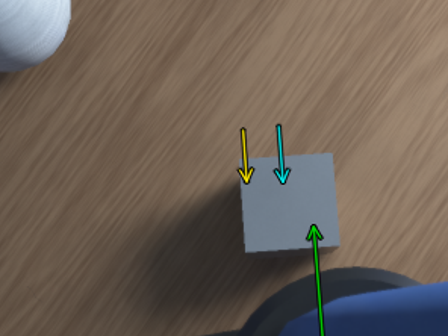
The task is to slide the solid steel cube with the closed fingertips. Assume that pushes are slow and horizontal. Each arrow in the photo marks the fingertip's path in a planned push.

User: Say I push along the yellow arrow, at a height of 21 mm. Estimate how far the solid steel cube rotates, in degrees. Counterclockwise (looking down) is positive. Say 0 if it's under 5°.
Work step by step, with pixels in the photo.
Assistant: The push goes from (243, 129) to (246, 181).
In the photo, it goes mostly down.
The center of mass is at (287, 208).
The push's line passes left of the center of mass.
Pushing down, left of the center of mass, turns it counterclockwise.
Answer: 15
